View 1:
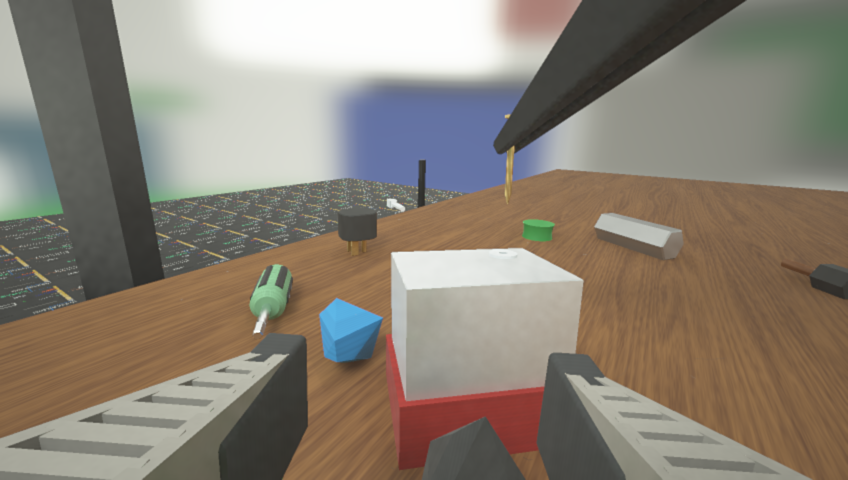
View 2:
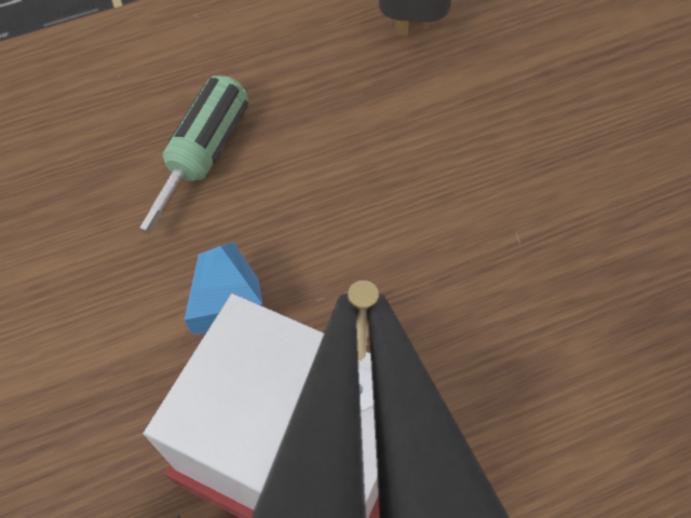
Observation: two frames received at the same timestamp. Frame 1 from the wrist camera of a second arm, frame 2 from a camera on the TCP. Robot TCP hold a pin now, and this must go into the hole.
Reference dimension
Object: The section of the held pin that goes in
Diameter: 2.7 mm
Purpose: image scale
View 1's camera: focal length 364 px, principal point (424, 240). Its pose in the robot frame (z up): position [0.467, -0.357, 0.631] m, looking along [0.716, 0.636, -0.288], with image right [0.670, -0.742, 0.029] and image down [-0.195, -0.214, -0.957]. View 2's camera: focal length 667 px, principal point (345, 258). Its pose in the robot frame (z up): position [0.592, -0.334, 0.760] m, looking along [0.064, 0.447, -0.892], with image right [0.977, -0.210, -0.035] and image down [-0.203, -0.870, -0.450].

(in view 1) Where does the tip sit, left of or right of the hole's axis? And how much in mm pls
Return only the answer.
Right, 0.5 mm

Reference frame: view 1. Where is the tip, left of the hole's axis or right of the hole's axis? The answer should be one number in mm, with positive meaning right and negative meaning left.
0.5

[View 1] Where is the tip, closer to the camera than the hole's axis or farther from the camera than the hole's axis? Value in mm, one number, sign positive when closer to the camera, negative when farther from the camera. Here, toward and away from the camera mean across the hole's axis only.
-0.2
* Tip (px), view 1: (507, 204)
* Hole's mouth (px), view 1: (503, 252)
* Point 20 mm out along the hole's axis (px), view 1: (506, 205)
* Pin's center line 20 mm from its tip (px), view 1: (510, 154)
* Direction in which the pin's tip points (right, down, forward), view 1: [-0.01, 0.98, 0.21]
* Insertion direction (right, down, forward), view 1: [-0.01, 0.98, 0.21]
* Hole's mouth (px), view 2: (356, 389)
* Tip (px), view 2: (360, 360)
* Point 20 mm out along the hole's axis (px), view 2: (357, 360)
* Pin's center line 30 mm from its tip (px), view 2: (362, 304)
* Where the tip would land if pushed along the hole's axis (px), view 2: (358, 390)
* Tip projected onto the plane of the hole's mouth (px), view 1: (504, 252)
